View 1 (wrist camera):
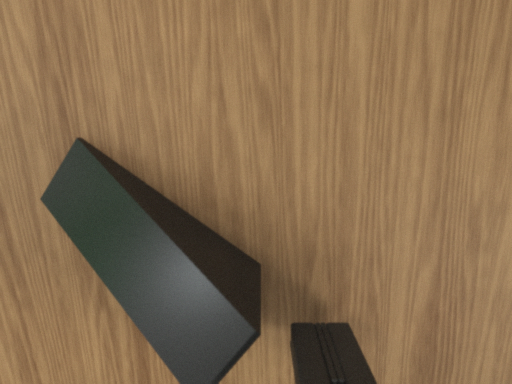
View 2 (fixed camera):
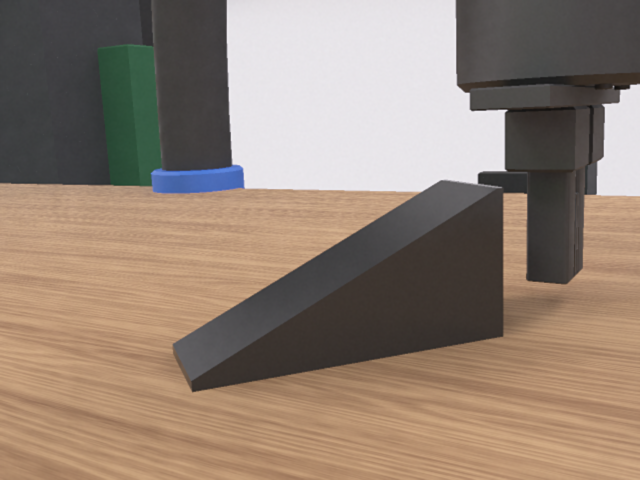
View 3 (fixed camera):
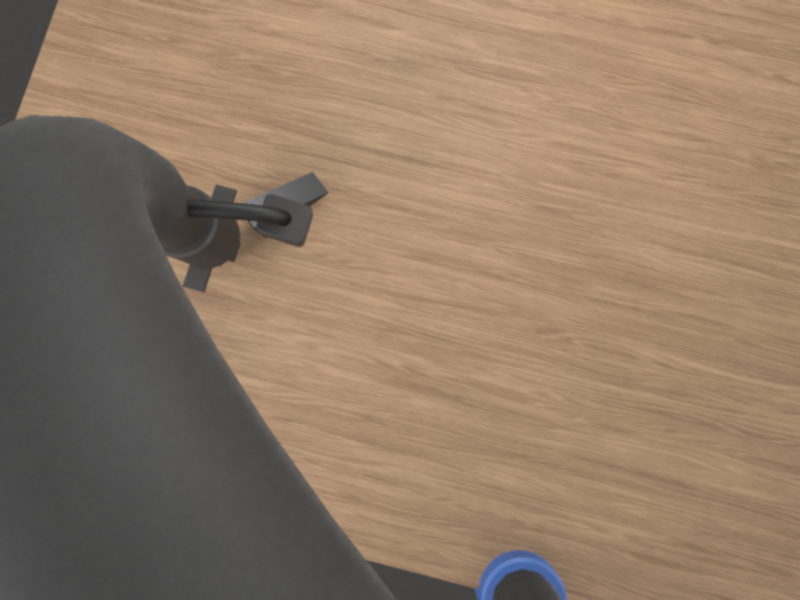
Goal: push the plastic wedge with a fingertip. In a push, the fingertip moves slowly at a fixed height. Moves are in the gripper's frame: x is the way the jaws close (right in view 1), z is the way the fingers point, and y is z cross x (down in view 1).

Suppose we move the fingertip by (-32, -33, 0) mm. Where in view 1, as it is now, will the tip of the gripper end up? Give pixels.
(243, 266)

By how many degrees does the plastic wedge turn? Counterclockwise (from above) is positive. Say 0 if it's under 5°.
13
